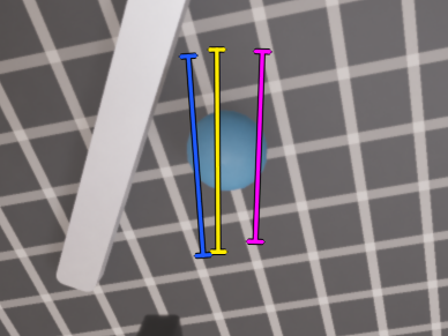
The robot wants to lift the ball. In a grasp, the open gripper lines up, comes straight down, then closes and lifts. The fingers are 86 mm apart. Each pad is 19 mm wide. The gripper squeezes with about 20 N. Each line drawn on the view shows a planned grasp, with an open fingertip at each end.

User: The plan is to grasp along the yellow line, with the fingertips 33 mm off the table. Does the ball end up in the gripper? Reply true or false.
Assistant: false
